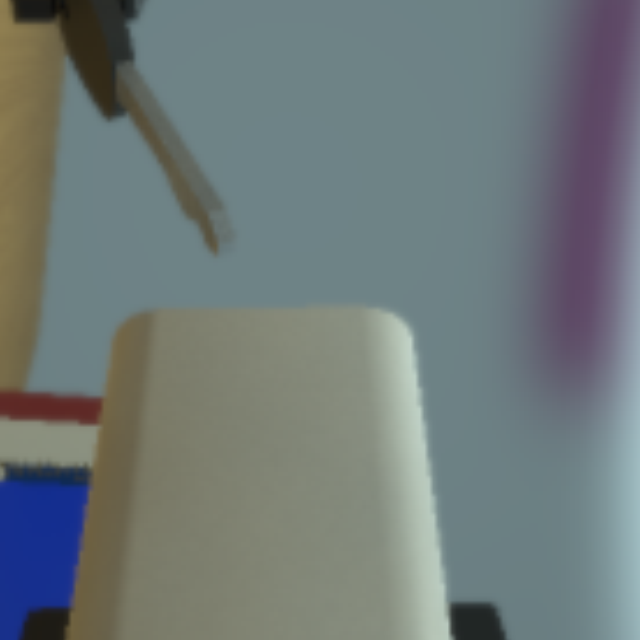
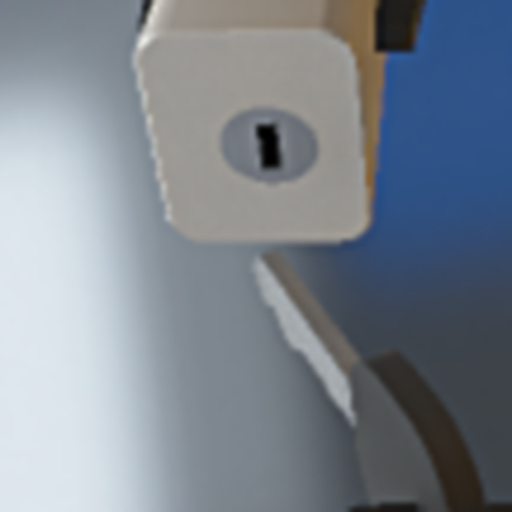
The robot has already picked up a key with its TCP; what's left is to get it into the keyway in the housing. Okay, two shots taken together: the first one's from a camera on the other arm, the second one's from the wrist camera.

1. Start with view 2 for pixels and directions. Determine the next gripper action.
Swing the key's rear end 24° to the left and 21° further from the camera, pivoting on its tip. Shift the key 2.2 mm to the left and 4.4 mm further from the camera. Then push it straight in.
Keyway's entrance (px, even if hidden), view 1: (251, 440)
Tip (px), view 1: (227, 248)
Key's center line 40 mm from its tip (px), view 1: (98, 42)
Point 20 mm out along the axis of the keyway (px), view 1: (254, 308)
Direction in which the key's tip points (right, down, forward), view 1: [0.48, 0.68, -0.56]
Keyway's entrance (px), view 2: (269, 146)
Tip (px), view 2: (264, 268)
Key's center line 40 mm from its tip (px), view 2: (408, 472)
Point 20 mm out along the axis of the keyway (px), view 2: (248, 251)
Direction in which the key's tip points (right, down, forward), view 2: [-0.48, -0.34, 0.81]
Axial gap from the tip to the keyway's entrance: 26.6 mm
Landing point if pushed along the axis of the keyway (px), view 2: (289, 124)
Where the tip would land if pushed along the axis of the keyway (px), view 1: (219, 415)
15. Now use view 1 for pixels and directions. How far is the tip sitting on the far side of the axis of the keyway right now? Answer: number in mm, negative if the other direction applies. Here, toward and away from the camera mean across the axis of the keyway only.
-3.6
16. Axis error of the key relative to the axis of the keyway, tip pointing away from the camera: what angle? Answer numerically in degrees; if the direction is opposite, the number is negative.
12
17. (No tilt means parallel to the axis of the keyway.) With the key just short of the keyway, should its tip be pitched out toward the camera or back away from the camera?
Out toward the camera
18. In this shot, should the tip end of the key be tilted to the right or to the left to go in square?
It should be tilted to the left.
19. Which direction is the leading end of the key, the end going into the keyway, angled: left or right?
right
